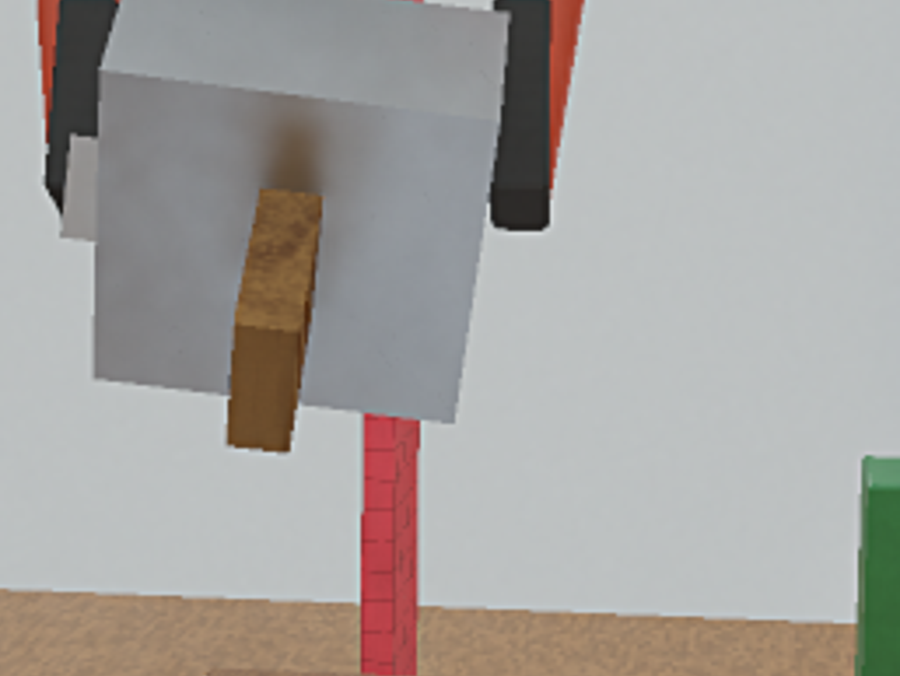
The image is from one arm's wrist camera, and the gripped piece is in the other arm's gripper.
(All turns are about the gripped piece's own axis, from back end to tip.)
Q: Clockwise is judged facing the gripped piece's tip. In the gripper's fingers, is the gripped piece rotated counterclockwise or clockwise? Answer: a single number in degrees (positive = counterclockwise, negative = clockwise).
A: -8
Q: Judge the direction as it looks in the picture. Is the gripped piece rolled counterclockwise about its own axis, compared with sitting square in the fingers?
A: no
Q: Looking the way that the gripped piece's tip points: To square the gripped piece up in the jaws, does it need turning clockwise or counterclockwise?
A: clockwise
